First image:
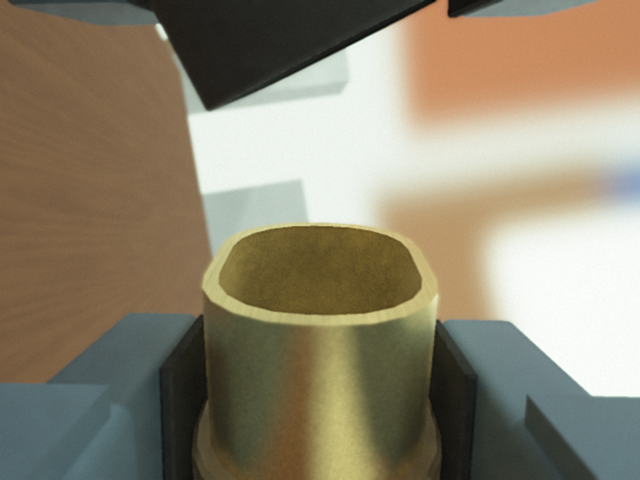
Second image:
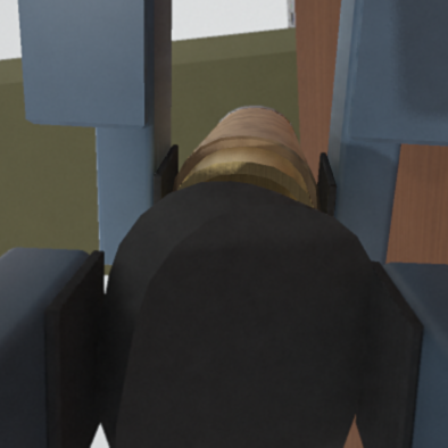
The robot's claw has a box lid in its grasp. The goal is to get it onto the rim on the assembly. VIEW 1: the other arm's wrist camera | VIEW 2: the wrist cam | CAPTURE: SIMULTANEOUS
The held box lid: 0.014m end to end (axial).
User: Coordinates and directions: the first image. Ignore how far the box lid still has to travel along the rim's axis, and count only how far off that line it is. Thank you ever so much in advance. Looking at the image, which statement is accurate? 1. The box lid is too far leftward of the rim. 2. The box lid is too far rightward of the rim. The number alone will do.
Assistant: 2
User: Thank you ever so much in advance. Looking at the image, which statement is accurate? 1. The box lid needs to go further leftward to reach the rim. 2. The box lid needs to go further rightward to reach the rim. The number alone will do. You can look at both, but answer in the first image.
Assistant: 1
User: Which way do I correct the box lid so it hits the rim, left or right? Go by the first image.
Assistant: left
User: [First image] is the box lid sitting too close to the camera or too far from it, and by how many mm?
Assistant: too far from the camera, 0.7 mm
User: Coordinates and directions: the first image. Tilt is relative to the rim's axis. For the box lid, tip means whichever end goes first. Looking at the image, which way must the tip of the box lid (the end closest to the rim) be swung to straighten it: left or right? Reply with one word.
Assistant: left
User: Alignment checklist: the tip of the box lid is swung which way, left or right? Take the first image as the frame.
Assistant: right
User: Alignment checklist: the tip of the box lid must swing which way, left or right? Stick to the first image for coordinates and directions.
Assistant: left
